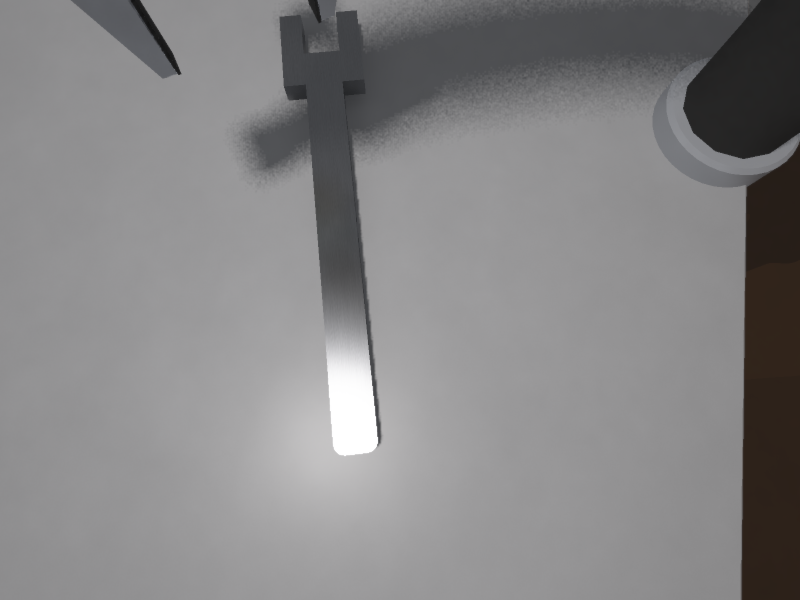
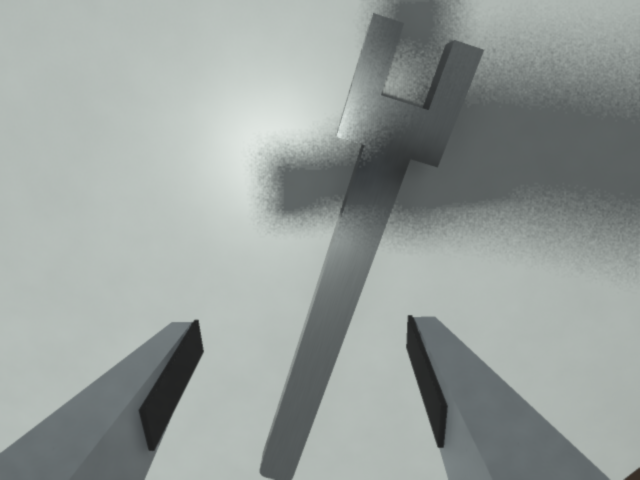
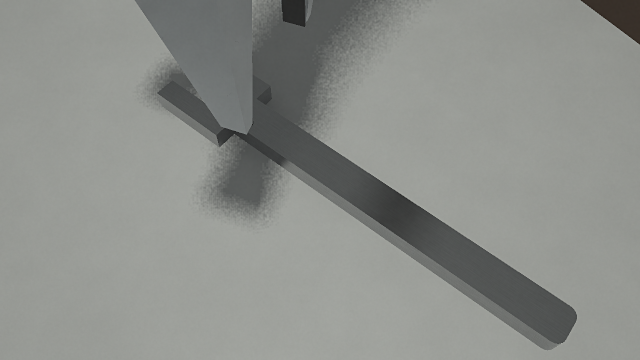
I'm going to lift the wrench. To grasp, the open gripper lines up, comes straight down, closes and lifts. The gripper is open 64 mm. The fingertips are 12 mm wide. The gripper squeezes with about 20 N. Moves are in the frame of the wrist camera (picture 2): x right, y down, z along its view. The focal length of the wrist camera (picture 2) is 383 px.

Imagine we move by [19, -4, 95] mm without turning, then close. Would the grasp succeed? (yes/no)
no

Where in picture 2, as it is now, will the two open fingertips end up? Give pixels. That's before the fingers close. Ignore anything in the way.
[287, 285] and [402, 282]
